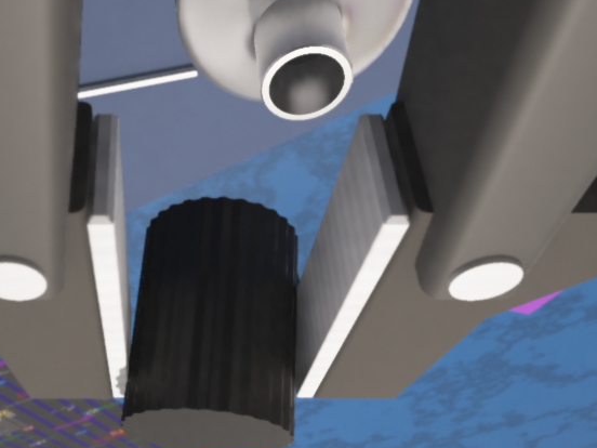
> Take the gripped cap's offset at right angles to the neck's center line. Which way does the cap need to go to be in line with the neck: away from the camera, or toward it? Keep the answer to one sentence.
It needs to go away from the camera.
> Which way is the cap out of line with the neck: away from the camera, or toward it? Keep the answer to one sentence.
It is out of line toward the camera.
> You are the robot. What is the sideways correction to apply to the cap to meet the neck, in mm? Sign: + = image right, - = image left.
+13.1 mm
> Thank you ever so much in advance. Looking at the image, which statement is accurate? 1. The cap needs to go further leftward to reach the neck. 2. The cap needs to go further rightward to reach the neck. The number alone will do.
2
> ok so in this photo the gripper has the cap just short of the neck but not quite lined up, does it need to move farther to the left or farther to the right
farther to the right
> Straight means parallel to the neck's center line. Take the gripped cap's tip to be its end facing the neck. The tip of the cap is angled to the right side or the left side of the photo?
It is angled to the right side.
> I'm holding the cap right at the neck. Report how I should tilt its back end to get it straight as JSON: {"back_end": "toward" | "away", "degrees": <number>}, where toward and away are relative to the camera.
{"back_end": "toward", "degrees": 3.9}
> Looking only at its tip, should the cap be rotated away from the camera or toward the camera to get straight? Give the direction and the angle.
Away from the camera, 3.9°
